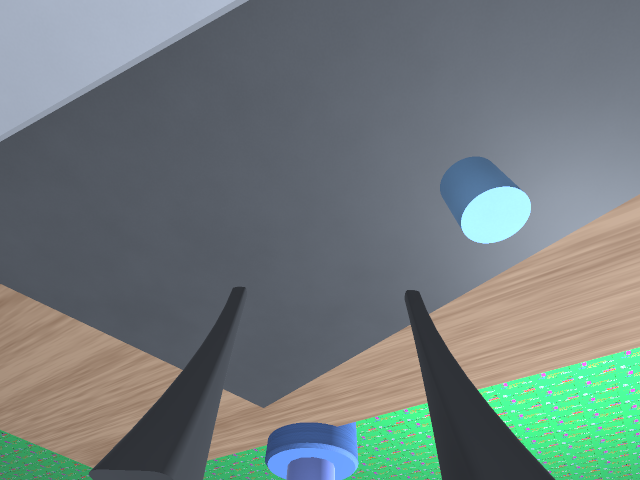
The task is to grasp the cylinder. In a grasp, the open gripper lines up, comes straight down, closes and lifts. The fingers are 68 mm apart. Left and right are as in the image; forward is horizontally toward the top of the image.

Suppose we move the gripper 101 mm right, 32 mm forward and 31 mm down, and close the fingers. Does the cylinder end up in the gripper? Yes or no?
No

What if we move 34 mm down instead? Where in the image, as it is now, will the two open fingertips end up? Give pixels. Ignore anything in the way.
(260, 245) and (392, 247)

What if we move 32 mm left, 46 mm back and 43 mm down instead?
(219, 294) and (328, 296)

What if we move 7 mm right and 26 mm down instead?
(271, 255) and (409, 257)

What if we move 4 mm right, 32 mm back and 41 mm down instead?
(274, 281) and (389, 283)
